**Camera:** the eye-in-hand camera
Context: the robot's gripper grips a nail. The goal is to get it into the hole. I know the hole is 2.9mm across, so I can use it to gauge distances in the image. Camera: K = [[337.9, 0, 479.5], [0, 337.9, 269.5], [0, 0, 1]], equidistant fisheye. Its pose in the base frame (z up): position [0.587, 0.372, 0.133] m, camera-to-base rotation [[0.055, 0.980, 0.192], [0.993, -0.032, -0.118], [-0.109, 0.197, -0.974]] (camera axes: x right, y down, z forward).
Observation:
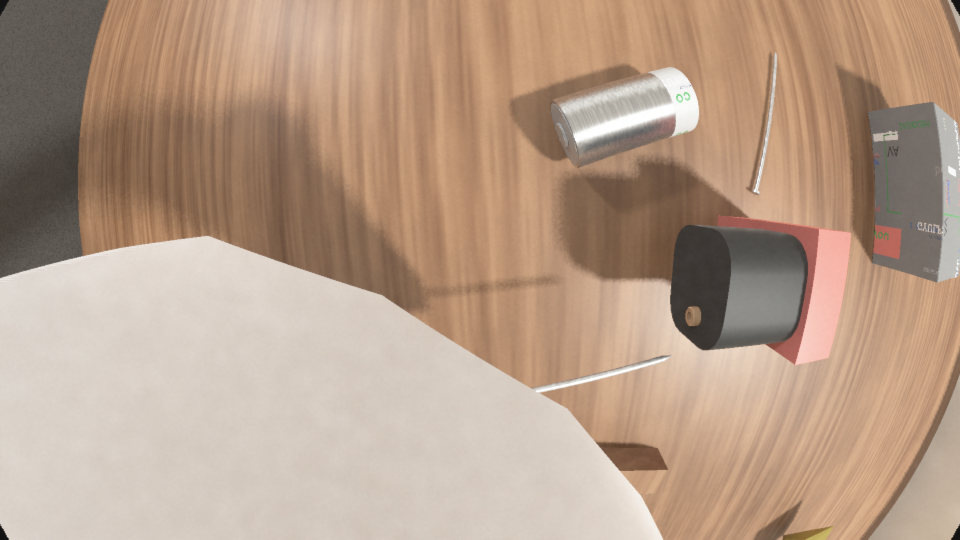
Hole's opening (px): (689, 316)
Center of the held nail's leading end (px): (671, 355)
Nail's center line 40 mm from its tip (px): (548, 387)
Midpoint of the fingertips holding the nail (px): (472, 397)
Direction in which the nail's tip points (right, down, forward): [0.98, -0.18, -0.03]
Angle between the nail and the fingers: 90°
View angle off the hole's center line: 61°
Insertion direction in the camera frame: [0.99, 0.00, -0.11]
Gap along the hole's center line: 4.9 mm
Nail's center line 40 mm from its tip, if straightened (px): (545, 360)
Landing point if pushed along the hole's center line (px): (684, 354)
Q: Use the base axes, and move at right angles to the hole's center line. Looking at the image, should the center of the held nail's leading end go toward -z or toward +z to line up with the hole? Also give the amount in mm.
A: -z, 1.3 mm
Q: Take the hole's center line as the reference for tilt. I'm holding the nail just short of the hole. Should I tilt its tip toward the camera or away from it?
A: Toward the camera.
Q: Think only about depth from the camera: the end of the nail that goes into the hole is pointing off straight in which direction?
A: Away from the camera
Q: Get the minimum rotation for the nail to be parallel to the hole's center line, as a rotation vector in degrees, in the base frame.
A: [7, 0, -9]
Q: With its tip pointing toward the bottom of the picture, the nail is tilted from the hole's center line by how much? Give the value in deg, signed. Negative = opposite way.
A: -11
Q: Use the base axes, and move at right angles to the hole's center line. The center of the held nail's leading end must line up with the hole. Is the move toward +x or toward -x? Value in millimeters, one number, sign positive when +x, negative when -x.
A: -12.4
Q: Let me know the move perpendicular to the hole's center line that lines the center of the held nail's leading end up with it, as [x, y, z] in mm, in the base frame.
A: [-12.4, 0.4, -1.3]
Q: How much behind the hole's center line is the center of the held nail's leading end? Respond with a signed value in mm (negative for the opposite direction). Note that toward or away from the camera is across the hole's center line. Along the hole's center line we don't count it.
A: 3.7
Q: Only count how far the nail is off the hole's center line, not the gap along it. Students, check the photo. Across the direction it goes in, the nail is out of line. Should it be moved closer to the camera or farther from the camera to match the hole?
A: Closer
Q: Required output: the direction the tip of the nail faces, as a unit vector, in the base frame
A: [-0.13, 0.99, -0.11]
